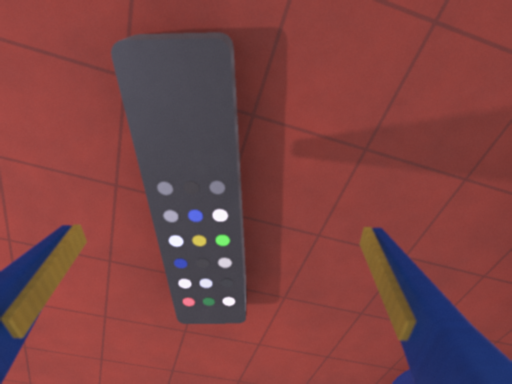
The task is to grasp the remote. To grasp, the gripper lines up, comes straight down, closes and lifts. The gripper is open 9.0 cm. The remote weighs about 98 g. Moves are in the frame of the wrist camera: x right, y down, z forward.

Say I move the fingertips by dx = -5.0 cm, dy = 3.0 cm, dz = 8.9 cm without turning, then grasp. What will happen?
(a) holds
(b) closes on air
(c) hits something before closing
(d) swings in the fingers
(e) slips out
c

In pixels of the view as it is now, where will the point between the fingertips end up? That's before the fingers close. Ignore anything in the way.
[156, 264]

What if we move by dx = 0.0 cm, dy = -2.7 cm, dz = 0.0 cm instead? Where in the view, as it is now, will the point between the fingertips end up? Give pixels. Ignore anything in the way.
[223, 149]
